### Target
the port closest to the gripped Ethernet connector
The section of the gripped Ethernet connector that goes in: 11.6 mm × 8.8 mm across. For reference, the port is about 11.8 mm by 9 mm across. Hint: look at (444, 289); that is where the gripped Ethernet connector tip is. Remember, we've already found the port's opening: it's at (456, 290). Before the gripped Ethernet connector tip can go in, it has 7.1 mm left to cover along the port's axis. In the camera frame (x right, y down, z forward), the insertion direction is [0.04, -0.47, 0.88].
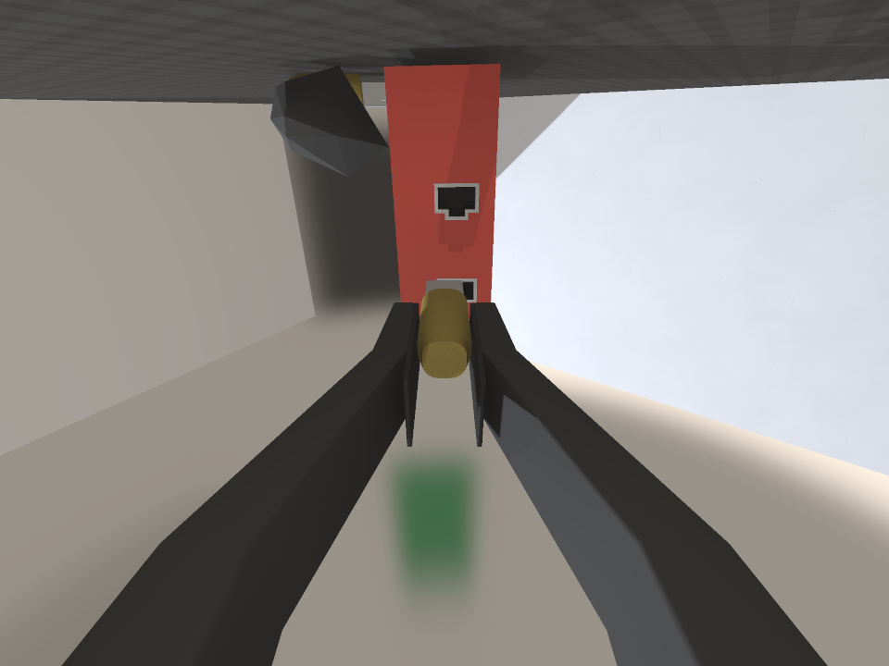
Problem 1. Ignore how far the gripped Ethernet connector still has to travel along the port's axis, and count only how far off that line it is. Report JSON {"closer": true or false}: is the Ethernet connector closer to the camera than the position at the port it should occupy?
{"closer": true}
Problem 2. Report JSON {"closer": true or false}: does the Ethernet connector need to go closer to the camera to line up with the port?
{"closer": false}
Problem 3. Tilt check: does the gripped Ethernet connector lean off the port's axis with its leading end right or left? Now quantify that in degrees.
Left, 2°
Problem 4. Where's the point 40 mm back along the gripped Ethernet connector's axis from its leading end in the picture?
(444, 352)
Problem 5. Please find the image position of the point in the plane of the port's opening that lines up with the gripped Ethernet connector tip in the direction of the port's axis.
(445, 281)
